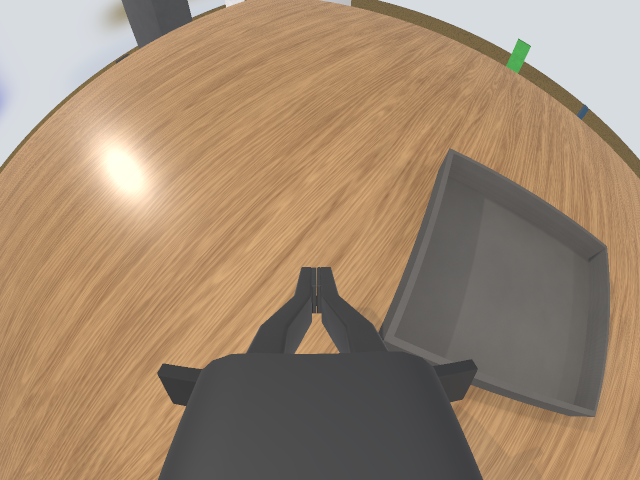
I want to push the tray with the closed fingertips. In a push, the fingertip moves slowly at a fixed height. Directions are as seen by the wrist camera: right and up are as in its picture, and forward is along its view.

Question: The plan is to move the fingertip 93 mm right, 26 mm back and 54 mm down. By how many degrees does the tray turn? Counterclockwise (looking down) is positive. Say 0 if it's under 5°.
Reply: 28
